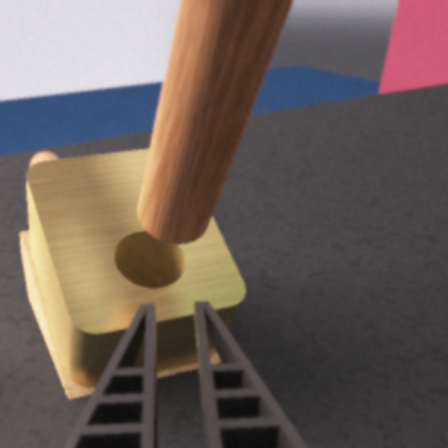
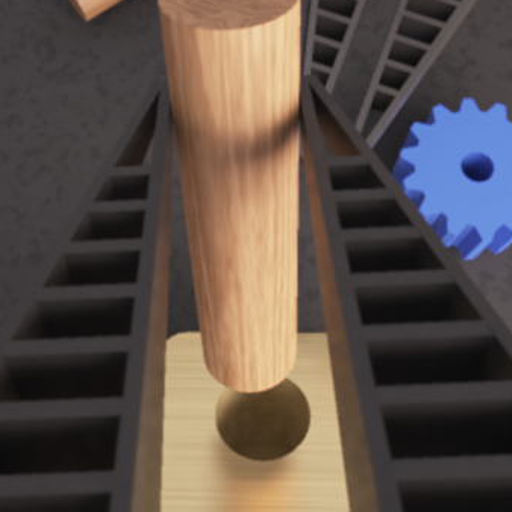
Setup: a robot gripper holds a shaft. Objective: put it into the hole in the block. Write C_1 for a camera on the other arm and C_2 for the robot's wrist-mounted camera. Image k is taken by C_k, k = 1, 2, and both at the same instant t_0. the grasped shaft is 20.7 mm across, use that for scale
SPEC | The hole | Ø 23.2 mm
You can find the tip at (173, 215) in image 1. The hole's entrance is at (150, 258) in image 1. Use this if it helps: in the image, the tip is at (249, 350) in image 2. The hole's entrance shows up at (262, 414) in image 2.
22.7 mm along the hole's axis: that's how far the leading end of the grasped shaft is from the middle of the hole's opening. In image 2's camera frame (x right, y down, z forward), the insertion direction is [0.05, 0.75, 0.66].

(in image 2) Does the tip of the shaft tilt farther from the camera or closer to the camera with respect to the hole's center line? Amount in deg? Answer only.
1.2° closer

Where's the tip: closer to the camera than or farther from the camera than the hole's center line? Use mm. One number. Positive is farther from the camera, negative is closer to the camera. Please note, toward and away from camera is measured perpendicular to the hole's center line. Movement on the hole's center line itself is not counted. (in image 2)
+2.8

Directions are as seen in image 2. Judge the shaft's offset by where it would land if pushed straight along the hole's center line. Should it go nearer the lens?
Yes
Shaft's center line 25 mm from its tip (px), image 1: (193, 147)
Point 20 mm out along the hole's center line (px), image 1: (160, 216)
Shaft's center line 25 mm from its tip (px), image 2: (245, 277)
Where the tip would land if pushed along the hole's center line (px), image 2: (251, 403)
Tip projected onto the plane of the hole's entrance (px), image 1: (160, 264)

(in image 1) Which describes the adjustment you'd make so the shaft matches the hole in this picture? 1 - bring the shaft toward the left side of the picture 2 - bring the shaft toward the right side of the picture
1

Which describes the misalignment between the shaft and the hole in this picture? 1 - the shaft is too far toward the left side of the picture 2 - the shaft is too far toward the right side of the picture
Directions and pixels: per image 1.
2
